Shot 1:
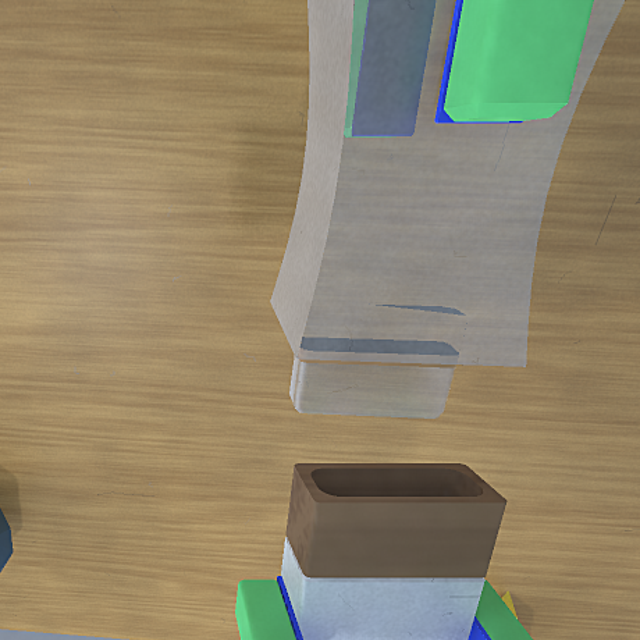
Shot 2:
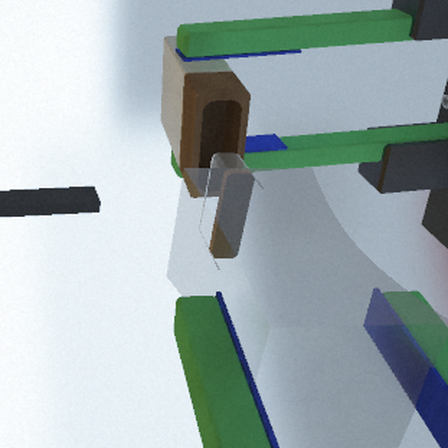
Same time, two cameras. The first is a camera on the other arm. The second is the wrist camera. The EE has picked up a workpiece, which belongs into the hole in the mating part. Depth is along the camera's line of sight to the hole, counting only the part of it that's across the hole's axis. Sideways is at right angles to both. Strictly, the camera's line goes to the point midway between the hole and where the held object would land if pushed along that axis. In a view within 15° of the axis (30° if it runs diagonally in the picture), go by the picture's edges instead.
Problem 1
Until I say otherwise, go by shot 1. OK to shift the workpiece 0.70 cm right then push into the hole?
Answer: No. Swing the workpiece's rear end 3 degrees away from the camera, pivoting on its tip. Turn it 5 degrees counterclockwise, as seen from its rear end. Then make that move, and push it straight in.
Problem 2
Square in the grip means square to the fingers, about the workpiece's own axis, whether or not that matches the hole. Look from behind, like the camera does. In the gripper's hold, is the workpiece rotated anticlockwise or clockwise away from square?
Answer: It's rotated clockwise by 4 degrees.
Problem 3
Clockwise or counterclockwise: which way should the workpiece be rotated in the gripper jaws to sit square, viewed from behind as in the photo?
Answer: Counterclockwise
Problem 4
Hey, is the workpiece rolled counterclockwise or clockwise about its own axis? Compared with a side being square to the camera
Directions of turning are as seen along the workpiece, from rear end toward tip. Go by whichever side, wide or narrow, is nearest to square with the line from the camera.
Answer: counterclockwise
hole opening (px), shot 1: (394, 481)
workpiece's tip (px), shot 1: (363, 407)
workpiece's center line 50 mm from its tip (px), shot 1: (429, 69)
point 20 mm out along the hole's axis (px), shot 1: (416, 372)
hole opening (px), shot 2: (219, 147)
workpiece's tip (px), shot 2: (217, 192)
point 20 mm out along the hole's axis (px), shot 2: (240, 186)
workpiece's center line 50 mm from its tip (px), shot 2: (303, 337)
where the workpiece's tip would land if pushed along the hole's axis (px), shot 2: (206, 168)
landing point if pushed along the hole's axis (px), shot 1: (352, 473)
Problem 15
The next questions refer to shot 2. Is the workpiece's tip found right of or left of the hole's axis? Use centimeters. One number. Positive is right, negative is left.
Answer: -0.55
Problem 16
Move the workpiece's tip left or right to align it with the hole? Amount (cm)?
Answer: right, 0.55 cm
